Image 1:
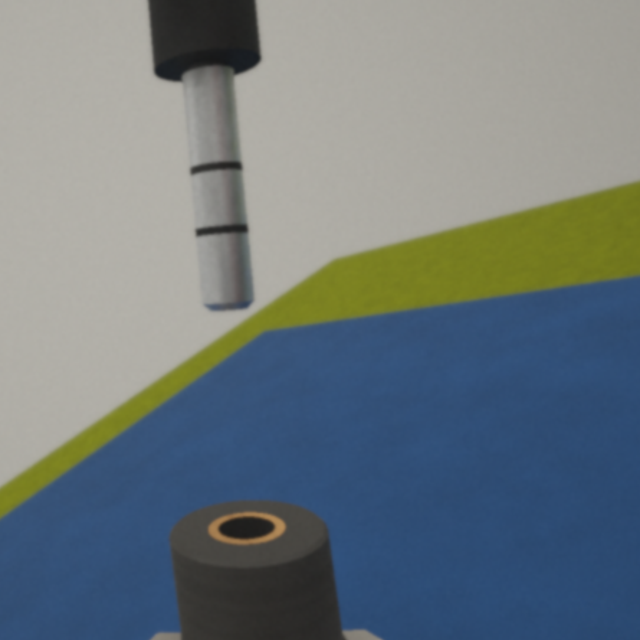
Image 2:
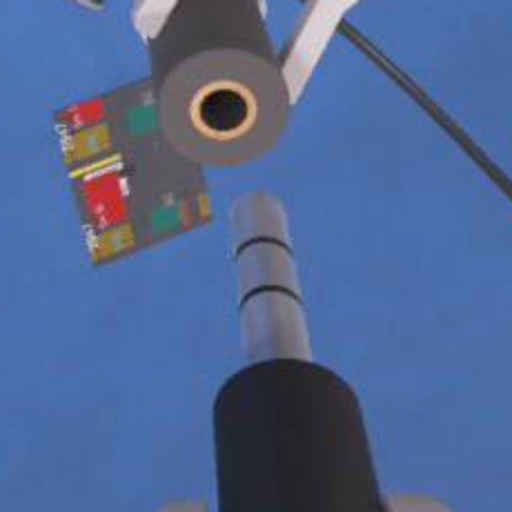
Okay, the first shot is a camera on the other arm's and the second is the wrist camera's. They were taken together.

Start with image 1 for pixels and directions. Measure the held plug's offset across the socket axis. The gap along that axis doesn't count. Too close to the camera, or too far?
Too close.
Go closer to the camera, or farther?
Farther.
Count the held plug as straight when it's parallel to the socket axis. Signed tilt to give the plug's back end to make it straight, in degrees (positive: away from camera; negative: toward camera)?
-3°
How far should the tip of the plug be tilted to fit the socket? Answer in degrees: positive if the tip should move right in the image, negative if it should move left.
+2°
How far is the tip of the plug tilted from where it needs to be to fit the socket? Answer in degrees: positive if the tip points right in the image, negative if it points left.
-2°
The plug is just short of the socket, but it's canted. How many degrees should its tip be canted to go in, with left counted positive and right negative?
-2°
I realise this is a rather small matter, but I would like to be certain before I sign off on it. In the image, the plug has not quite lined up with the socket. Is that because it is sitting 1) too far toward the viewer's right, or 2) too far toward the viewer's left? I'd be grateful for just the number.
1
